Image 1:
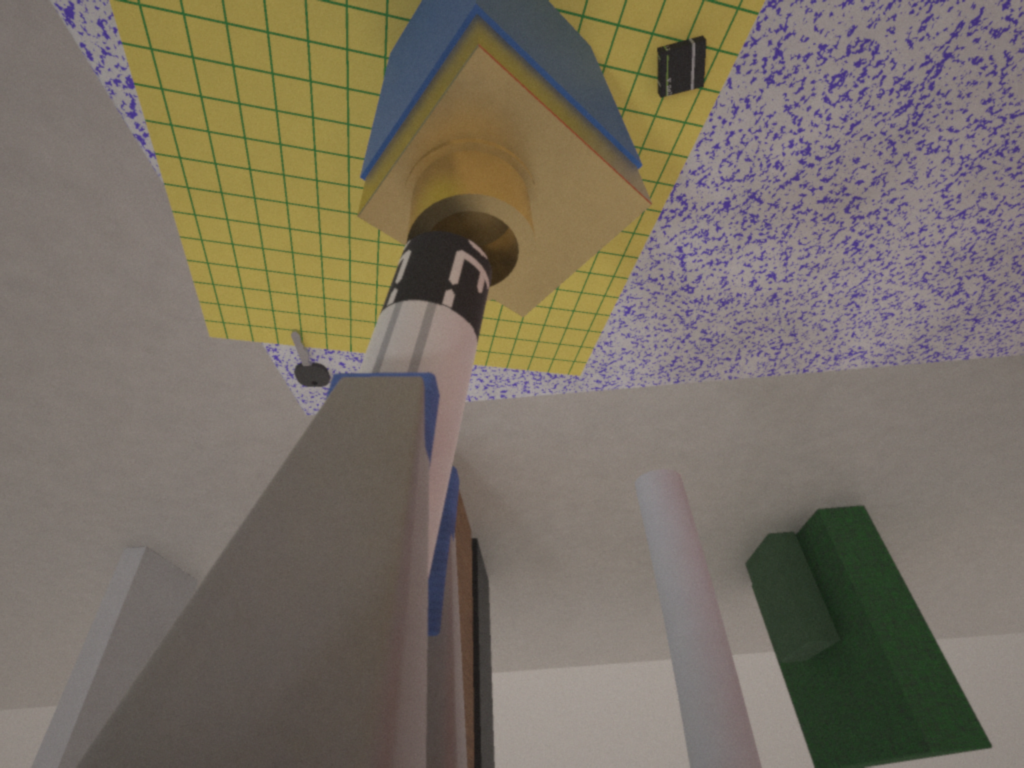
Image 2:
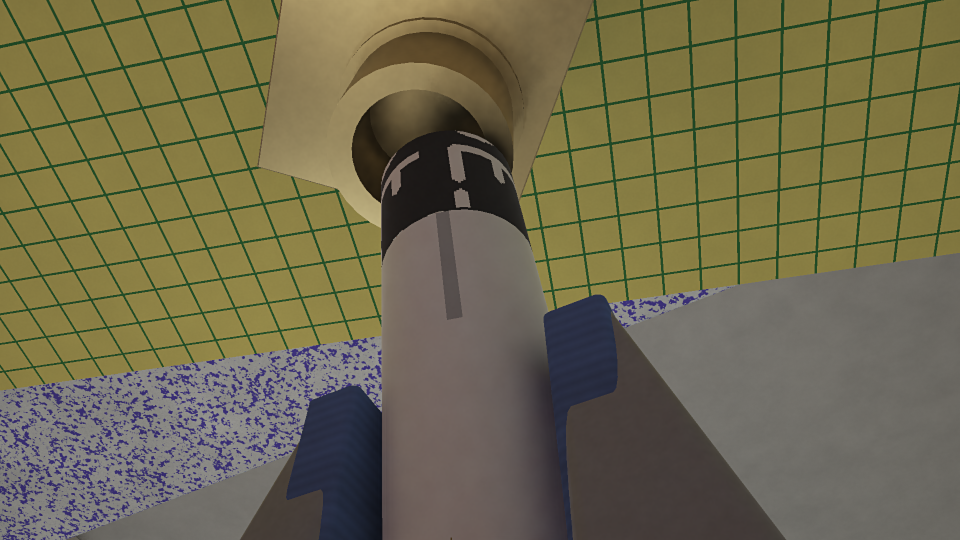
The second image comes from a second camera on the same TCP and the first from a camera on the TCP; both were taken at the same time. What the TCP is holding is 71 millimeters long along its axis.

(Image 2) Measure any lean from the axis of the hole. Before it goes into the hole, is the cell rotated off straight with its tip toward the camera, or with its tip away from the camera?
It's rotated with its tip toward the camera.
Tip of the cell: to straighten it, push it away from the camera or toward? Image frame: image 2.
Away
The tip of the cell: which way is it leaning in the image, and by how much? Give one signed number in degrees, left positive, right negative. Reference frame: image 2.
10°
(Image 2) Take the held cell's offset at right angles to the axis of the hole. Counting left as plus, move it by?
5.3 mm
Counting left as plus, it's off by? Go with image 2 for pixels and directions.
-5.3 mm
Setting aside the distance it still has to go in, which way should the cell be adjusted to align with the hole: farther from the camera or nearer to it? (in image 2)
Nearer
